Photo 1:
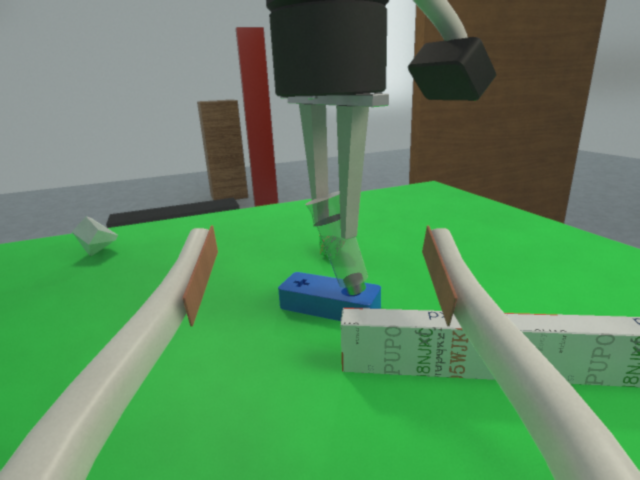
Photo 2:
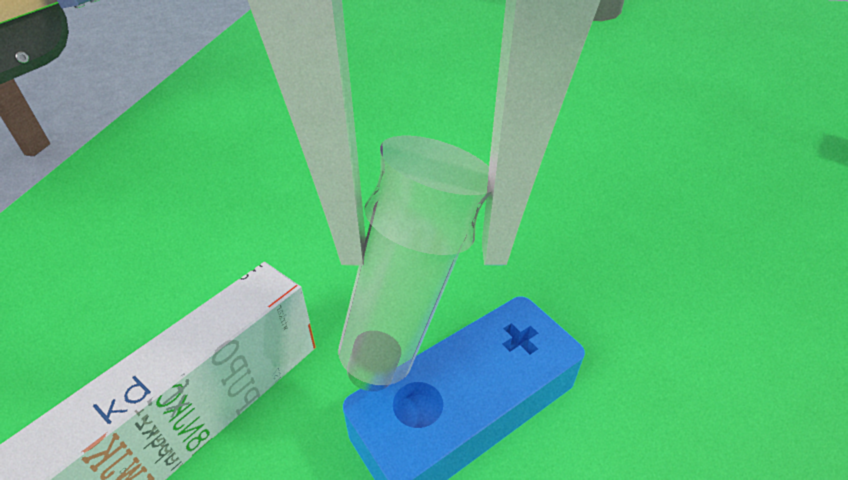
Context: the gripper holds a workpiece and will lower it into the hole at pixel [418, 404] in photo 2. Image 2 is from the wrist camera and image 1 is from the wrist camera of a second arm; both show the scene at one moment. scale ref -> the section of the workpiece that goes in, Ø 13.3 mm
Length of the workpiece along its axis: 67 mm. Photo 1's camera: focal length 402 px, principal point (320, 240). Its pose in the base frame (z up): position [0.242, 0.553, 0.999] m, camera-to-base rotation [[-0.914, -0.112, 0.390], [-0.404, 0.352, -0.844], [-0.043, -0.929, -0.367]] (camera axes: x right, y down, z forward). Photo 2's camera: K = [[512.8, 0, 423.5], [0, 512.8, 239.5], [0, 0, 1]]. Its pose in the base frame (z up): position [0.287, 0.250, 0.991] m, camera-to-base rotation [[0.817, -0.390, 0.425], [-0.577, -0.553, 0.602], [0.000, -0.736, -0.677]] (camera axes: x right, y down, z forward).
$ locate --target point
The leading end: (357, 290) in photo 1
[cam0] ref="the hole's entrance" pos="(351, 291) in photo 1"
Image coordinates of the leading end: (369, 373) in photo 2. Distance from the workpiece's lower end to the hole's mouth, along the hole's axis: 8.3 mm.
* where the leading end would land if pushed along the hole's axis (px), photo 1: (357, 301)
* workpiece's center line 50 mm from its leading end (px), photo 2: (418, 227)
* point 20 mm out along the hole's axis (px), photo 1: (350, 266)
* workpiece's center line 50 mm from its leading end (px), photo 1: (333, 222)
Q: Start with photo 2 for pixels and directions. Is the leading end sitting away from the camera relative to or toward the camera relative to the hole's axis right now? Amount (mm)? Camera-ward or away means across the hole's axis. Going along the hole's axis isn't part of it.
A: away, 6.1 mm
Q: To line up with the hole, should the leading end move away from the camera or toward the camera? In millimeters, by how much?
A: toward, 6.1 mm
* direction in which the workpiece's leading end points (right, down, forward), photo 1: [0.33, 0.92, 0.20]
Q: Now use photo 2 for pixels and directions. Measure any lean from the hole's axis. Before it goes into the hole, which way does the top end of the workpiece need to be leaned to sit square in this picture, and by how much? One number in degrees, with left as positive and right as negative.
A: 17°
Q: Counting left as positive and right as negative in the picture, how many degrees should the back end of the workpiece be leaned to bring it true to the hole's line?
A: 17°
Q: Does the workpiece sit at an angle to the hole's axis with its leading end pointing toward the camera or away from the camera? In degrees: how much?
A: toward, 9°
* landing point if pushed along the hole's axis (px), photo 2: (371, 389)
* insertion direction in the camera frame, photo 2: [0.00, 0.74, 0.68]
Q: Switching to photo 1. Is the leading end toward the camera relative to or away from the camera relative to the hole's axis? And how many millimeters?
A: toward, 13.9 mm
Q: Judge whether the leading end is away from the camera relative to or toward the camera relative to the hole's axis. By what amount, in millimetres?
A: toward, 13.9 mm
